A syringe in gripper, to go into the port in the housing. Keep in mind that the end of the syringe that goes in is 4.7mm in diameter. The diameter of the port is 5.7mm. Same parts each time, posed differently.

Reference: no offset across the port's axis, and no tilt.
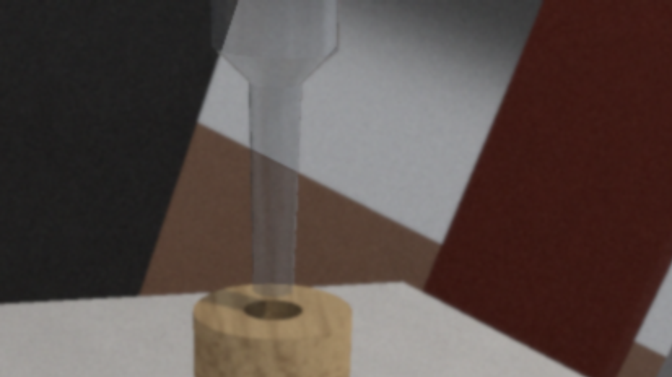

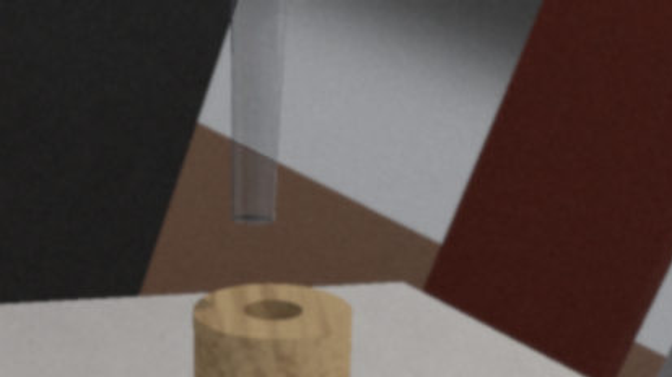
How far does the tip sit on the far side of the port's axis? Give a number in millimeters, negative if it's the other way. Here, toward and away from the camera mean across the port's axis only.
-2.6
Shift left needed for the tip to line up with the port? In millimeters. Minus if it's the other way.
-1.9
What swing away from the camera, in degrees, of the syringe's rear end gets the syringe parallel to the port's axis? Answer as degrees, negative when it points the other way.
-2
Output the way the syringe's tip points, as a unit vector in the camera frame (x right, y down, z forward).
[-0.05, 0.91, 0.41]

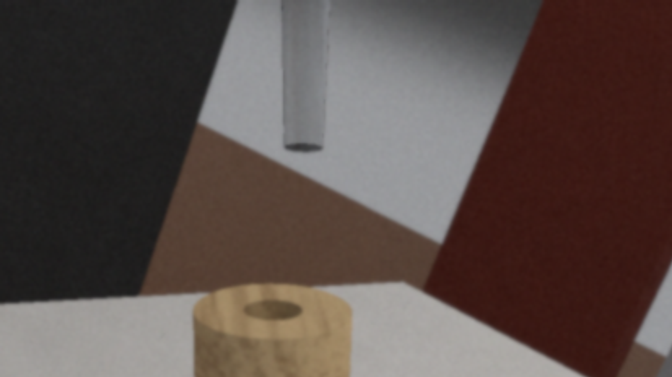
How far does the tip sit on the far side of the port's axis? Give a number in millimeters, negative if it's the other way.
6.2
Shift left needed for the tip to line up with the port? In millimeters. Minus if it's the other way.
2.7
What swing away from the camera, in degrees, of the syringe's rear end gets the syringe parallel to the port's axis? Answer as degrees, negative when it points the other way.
0
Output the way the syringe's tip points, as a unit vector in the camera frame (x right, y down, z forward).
[-0.02, 0.90, 0.44]

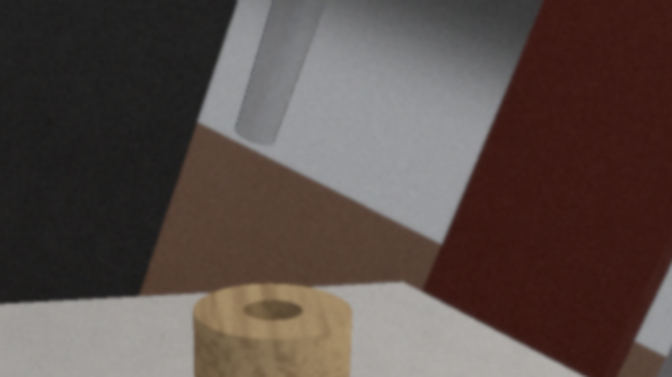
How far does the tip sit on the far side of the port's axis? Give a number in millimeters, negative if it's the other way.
1.4
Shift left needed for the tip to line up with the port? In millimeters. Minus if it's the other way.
-1.8
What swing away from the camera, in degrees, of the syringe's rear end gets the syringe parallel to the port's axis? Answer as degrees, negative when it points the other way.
10
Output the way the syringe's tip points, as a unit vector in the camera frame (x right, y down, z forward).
[-0.33, 0.77, 0.54]
